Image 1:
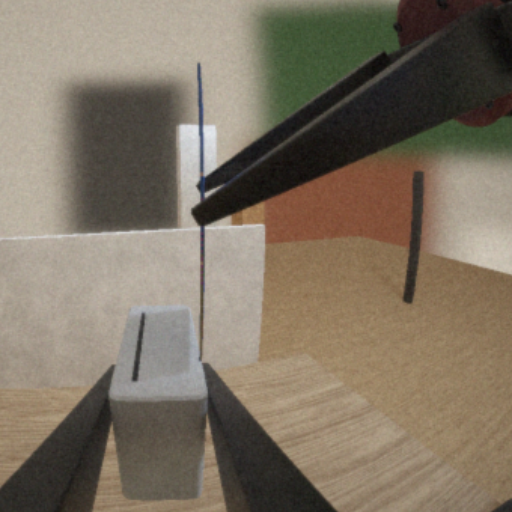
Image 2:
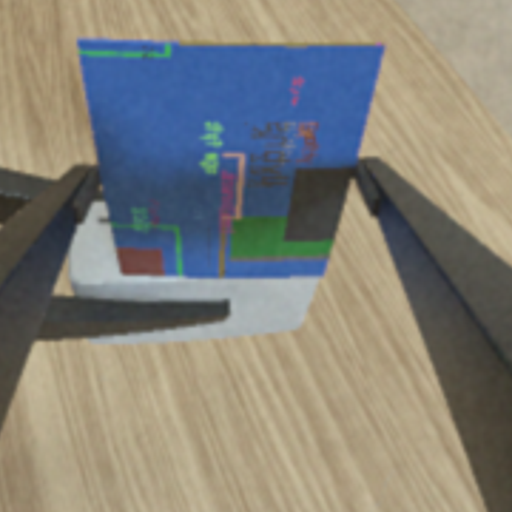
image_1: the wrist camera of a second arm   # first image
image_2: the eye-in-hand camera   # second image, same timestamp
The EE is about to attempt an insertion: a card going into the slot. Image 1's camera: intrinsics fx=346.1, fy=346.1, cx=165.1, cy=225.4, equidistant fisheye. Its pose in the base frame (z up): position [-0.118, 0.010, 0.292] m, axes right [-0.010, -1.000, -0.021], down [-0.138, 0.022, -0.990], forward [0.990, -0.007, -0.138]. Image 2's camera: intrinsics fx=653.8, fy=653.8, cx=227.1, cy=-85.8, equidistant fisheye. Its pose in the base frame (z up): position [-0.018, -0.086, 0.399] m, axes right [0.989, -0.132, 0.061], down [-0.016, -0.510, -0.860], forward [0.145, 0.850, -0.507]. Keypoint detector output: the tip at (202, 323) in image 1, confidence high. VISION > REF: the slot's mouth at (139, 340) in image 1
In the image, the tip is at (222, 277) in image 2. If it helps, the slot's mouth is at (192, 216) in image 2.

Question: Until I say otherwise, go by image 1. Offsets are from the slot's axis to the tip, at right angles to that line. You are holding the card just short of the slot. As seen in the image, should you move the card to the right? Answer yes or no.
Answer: No
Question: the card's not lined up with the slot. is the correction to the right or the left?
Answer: to the left
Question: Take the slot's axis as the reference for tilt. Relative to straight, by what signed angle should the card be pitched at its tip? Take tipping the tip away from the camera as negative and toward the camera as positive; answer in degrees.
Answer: +2°
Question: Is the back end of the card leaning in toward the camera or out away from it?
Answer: toward
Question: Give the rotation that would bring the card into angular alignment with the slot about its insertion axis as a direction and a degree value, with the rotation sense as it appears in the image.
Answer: anticlockwise 7 deg
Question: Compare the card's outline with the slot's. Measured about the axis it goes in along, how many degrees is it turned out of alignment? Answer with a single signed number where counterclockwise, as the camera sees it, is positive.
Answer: -7 degrees
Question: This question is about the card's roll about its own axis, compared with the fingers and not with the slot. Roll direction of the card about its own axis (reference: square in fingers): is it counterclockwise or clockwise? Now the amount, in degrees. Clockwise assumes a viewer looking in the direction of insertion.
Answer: 0°
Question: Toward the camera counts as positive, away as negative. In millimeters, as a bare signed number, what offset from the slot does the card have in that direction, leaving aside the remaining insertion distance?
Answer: -6.0
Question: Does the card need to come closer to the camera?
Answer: Yes.
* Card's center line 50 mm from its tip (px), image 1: (202, 188)
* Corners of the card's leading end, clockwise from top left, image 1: (202, 297), (204, 297), (202, 359), (199, 359)
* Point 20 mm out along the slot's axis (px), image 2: (194, 177)
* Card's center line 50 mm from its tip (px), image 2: (227, 169)
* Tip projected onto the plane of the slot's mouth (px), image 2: (221, 283)
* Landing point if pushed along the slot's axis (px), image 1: (202, 332)
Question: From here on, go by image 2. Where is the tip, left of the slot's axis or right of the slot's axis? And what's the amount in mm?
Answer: Right, 9.5 mm
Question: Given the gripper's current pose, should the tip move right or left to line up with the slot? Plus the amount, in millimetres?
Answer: Left, 9.5 mm
